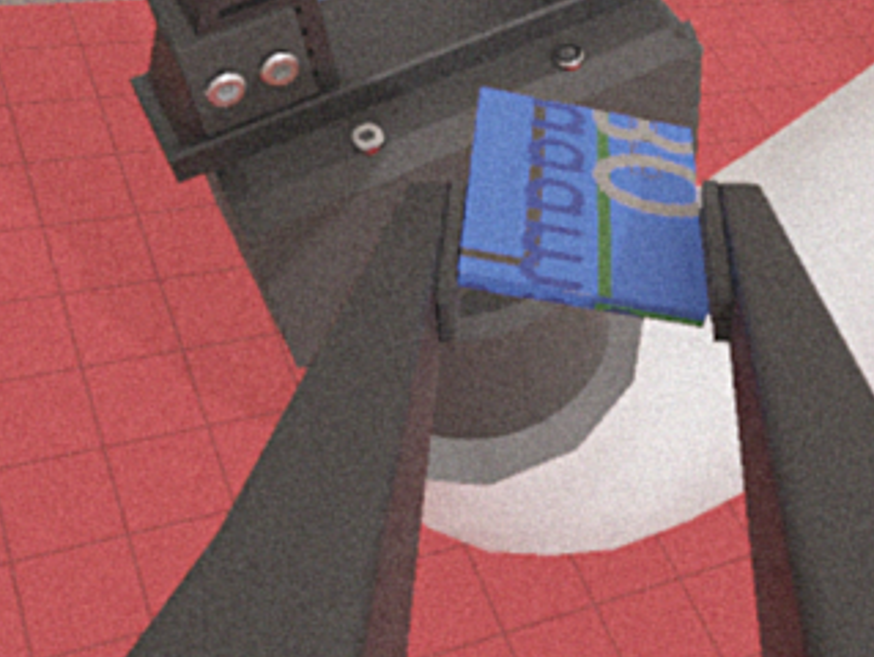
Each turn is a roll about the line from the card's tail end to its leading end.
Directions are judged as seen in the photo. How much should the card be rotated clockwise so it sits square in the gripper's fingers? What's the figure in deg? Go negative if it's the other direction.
-13
